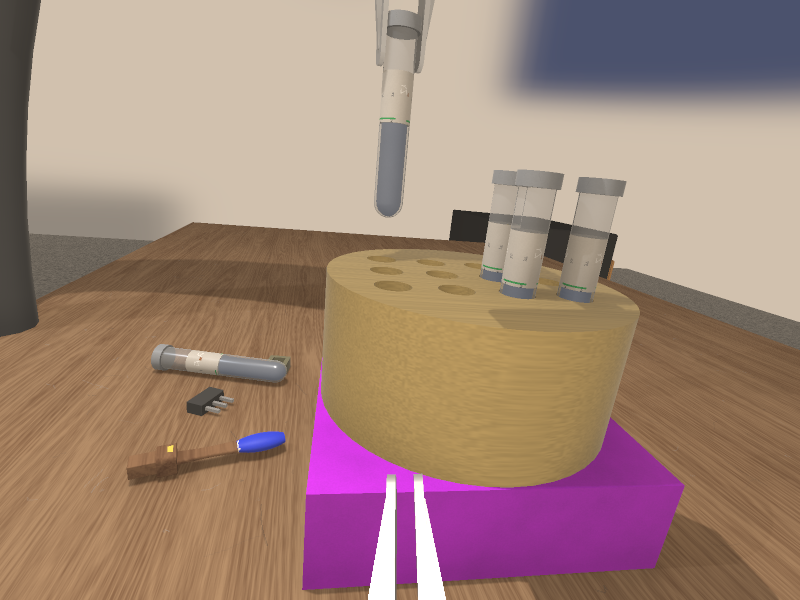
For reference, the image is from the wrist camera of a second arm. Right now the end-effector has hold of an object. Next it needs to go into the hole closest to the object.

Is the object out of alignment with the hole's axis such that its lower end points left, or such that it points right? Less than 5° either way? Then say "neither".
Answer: neither
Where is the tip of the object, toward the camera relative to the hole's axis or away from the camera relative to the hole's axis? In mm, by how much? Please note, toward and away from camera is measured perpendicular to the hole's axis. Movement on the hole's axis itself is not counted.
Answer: Can't tell exactly from this view: somewhere between 10.0 mm toward and 5.0 mm away. A closer look or another angle would help.
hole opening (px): (381, 259)
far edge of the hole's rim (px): (381, 256)
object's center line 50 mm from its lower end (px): (393, 135)
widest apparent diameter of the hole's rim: 30 px
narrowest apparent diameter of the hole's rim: 6 px
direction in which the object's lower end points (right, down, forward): [-0.09, 0.96, 0.27]
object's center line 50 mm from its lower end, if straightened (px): (394, 135)
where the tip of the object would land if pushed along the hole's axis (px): (383, 258)
